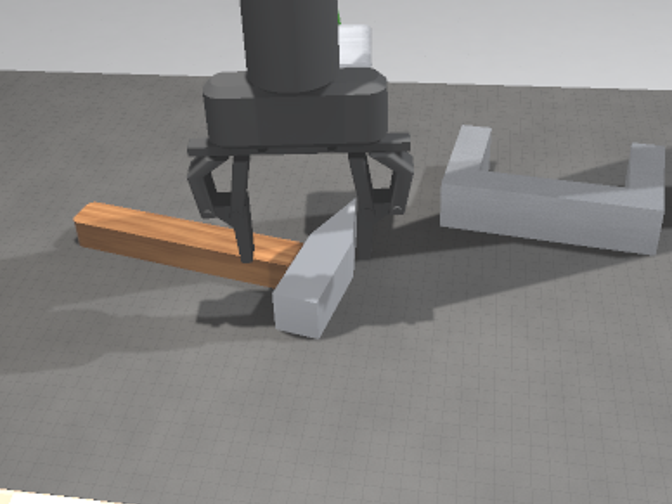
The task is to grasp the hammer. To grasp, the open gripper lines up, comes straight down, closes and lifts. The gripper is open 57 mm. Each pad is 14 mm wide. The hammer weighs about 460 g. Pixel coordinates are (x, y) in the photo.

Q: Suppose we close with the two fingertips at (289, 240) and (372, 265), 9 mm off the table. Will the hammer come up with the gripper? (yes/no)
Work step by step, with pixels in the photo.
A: Way in: clear.
The fingers overlap it by 17 mm from their tips.
Width at the pads: 25 mm
Once gripped, the pads press on it about 10° from head-on.
Weight: about 460 g
Center of mass: (309, 269), 24 mm horizontally from the middle of where it's gripped
The pads can hold that.
Answer: yes
